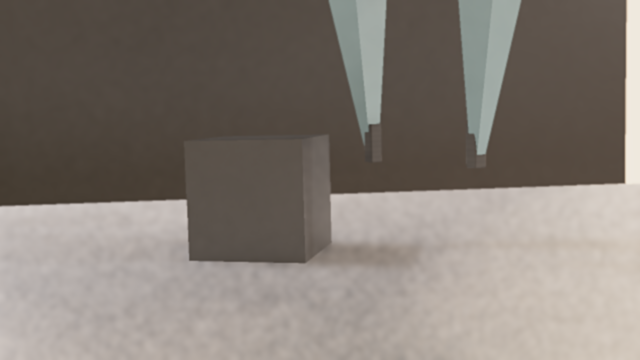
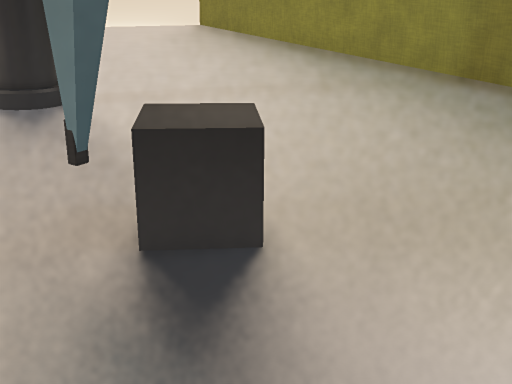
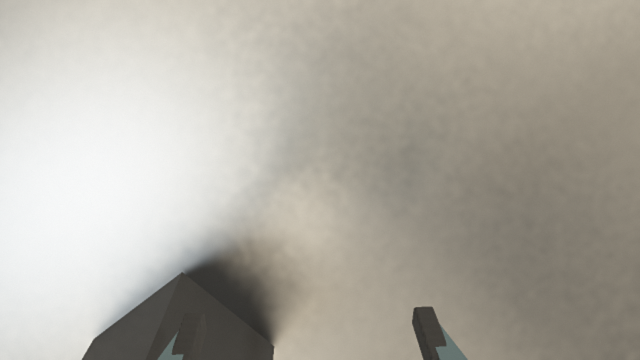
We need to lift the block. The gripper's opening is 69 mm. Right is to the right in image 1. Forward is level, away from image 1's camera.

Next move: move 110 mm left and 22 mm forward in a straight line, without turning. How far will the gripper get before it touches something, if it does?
About 19 mm
